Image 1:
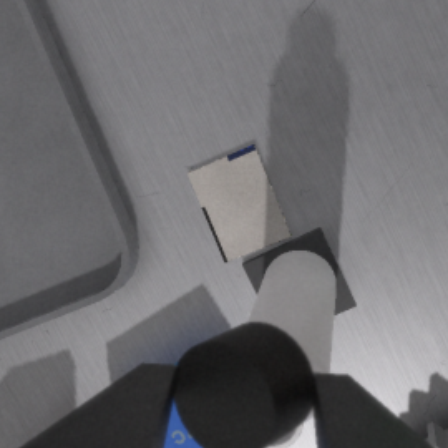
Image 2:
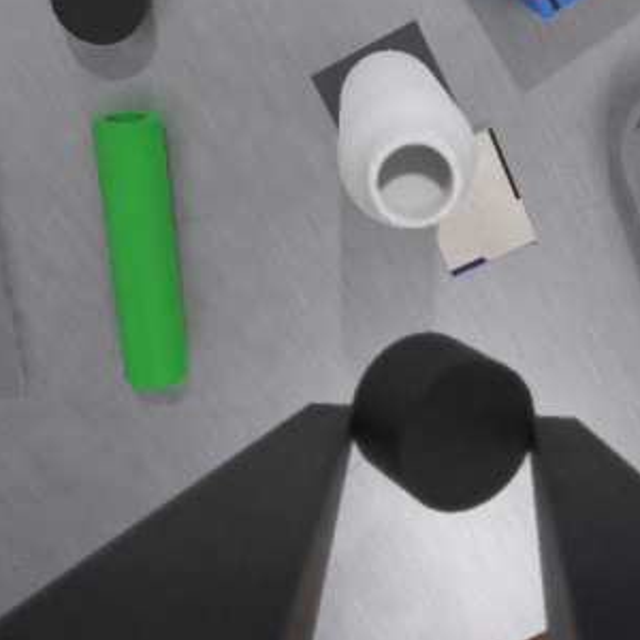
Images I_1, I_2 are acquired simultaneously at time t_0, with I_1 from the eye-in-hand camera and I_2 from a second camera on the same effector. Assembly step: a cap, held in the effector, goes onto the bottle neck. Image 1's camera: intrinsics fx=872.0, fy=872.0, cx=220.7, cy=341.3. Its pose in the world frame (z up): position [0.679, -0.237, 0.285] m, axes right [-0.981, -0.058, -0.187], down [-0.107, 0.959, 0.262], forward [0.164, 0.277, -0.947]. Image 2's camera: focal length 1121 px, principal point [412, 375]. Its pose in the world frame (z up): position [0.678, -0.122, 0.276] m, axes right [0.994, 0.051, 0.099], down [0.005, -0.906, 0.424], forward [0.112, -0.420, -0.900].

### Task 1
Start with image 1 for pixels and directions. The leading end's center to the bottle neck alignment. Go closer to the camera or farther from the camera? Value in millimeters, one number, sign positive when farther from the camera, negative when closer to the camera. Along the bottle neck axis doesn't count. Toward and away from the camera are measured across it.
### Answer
23.9
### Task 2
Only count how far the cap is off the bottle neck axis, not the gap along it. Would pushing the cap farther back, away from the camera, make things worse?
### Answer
No
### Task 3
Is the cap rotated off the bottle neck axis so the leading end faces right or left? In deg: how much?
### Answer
Right, 27.1°
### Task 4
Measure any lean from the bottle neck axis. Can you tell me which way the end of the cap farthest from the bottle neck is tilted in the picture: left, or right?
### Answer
Left
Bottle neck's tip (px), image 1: [270, 421]
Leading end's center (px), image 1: [265, 378]
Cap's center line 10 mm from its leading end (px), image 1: [232, 396]
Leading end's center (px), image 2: [416, 404]
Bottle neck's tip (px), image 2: [415, 182]
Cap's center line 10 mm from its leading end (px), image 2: [456, 429]
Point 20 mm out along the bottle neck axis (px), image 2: [423, 209]
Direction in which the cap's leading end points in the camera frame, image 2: [-0.51, -0.31, 0.80]
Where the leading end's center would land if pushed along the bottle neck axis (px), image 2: [404, 329]
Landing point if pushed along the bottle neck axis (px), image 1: [280, 318]
